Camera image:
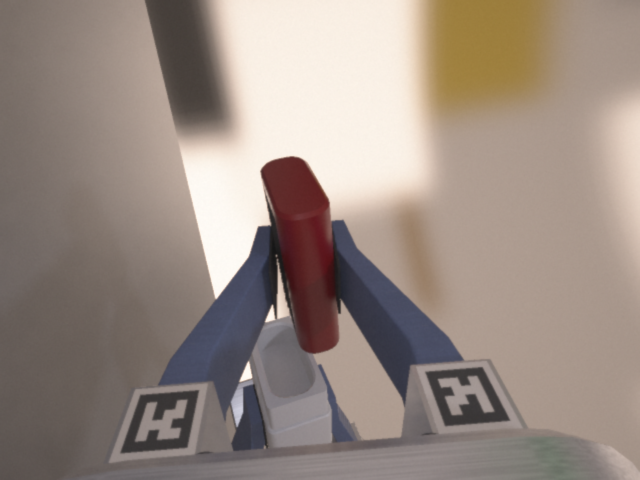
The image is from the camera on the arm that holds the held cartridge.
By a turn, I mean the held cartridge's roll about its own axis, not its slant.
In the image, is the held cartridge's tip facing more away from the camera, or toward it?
Away

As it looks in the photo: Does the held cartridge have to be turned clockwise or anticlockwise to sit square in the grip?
Clockwise

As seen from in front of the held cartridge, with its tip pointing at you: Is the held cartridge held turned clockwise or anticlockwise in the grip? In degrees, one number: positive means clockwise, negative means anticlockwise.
+12
